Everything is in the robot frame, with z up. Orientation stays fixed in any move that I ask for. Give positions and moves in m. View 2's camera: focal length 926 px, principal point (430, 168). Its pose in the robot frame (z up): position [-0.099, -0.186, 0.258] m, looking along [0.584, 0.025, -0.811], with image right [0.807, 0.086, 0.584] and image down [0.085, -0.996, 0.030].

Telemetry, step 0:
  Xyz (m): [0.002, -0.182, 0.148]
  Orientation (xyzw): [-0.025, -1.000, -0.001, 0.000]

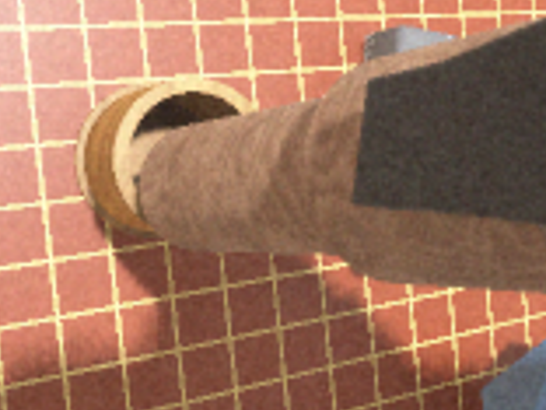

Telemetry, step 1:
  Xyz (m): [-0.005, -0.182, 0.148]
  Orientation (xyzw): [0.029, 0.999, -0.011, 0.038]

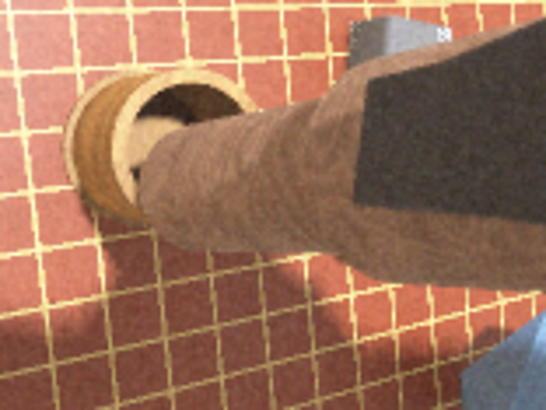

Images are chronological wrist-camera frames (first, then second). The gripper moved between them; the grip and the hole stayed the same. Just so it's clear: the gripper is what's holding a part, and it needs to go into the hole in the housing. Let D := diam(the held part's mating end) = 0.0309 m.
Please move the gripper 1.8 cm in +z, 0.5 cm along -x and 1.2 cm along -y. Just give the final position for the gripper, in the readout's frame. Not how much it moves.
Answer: [-0.010, -0.194, 0.166]
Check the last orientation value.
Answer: [0.029, 0.999, -0.011, 0.038]
